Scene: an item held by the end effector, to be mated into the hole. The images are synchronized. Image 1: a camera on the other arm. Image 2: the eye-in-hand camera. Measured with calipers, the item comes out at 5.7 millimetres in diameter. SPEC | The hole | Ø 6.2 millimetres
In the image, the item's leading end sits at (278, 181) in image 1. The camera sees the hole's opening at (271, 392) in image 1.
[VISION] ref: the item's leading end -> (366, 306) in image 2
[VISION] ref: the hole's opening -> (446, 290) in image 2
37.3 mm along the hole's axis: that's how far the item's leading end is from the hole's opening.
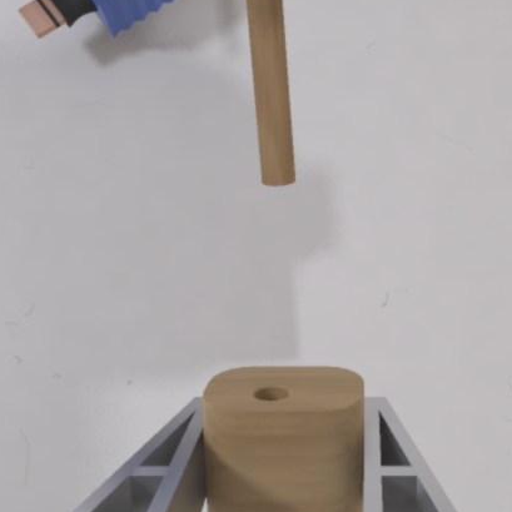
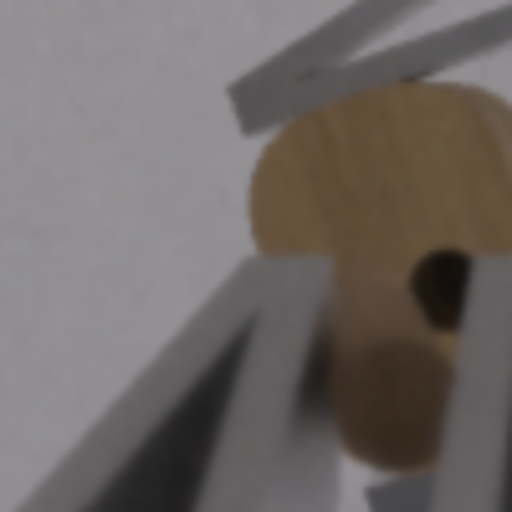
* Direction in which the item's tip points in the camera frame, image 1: [0.04, 0.95, 0.32]

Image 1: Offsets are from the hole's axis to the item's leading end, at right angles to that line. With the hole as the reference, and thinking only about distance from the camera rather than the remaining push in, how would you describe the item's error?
Further from the camera than the target

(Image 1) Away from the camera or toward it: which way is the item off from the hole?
away

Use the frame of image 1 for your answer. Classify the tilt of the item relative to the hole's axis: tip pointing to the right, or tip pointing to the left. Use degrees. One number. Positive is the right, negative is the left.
+3.2
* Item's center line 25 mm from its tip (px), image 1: (266, 29)
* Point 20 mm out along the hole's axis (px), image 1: (269, 283)

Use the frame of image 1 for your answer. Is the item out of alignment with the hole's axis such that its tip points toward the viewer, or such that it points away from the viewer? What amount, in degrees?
Away, 6.6 degrees

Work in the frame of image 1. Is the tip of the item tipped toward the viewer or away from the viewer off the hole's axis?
Away
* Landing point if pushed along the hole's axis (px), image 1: (283, 389)
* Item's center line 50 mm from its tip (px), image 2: (388, 374)

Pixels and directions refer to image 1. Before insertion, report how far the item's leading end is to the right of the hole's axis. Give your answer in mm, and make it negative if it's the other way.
+2

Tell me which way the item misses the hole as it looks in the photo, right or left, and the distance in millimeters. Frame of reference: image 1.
Right, 2 millimeters
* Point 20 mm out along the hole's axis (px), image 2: (422, 308)
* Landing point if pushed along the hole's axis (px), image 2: (419, 273)

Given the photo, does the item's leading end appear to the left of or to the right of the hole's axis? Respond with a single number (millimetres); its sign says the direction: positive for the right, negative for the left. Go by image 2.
-2

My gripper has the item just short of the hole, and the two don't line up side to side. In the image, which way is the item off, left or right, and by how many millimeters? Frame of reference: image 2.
Left, 2 mm
